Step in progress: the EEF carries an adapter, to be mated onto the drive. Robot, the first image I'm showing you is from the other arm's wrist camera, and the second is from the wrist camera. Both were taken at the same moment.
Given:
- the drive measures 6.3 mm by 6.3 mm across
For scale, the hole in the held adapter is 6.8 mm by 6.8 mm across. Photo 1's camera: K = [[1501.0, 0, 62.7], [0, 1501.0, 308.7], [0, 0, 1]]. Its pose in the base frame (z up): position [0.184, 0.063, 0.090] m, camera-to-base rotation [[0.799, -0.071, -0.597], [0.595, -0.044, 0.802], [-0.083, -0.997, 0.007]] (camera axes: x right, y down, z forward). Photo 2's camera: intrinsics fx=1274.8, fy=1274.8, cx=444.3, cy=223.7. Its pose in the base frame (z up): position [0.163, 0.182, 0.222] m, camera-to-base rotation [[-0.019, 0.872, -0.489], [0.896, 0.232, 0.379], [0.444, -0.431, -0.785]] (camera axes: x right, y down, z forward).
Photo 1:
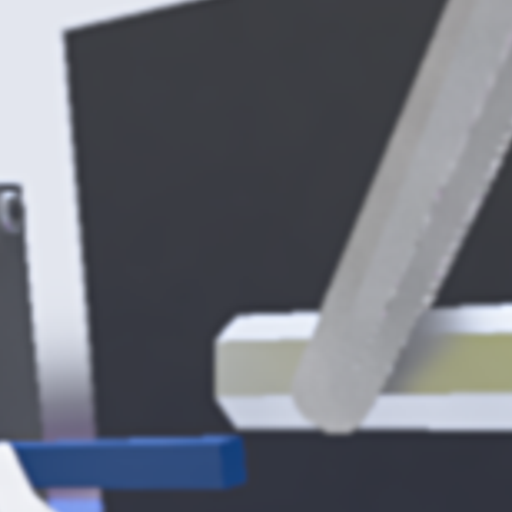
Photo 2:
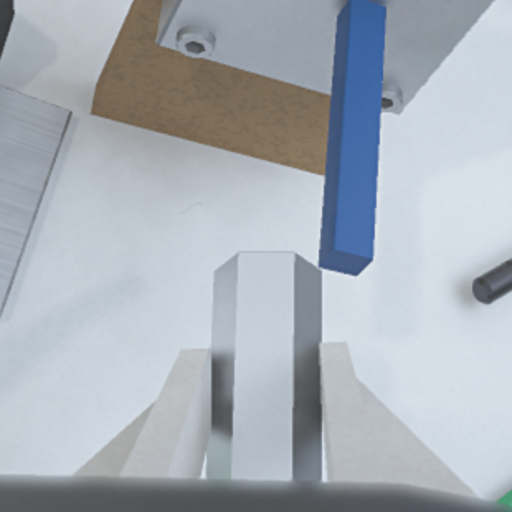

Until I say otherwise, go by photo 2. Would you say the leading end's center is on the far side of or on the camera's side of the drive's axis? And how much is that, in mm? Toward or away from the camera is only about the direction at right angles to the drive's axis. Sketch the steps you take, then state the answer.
Photo 2: leading end at (268, 268), drive at (345, 263)
Photo 1: leading end at (235, 372), drive at (232, 462)
Let g be the gap along the axis, d the offset away from photo 2's camera, and s the offset to the right in photo 2
s ≈ -10.3 mm
In photo 2 it looks 1.3 mm out along the axis: 0.89 g + 0.46 d + 0.01 s = 1.3
In photo 1 it looks -11.2 mm across the axis (down is positive): 0.9 d - 0.44 s = -11.2
Solving: g = 10.6 mm, d = -17.5 mm
Answer: 17.5 mm to the camera's side
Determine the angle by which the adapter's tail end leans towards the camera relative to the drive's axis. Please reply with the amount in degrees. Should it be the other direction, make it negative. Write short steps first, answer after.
If it were straight, the adapter would be seen about 63° from end-on
It's seen about 67° from end-on
Its tail end leans 67 - 63 = 4° away from the camera, so its leading end points towards the camera
Answer: -4
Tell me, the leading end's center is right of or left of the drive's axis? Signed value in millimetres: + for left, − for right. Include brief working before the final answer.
Leading end at (268, 268), drive at (345, 263)
Gap along the axis ≈ 10.6 mm
Pushed straight on, it lands at (275, 197)
Its miss has a component of 74.9 px left
Scale that way ≈ 7.29 px/mm
Offset = 74.9 / 7.29 = 10.3 mm
Answer: 10.3
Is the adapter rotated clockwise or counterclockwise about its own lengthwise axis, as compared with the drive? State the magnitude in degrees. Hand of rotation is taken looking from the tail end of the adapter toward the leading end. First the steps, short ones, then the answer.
Across its leading end, its midline runs from (217, 269) to (319, 268)
Matched to the drive, that would run from (219, 261) to (315, 276)
So it's rolled about 22° counterclockwise
Answer: 22° counterclockwise
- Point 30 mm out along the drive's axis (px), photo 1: (441, 460)
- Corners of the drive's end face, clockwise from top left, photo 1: (218, 442), (242, 436), (246, 482), (222, 489)
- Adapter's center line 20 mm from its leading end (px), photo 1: (391, 369)
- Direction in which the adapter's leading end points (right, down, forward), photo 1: [-0.85, 0.04, 0.53]
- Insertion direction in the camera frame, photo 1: [-0.80, 0.07, 0.60]
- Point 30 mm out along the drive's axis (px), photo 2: (332, 463)
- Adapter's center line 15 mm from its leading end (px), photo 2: (266, 381)
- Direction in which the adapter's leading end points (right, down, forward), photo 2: [-0.04, -0.90, 0.43]
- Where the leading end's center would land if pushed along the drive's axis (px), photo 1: (163, 375)
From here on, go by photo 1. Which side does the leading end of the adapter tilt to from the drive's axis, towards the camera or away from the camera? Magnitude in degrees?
5° towards
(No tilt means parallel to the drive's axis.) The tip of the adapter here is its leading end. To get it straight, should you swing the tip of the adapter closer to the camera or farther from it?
farther
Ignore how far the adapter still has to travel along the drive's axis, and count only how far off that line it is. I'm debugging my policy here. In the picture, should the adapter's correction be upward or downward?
Downward
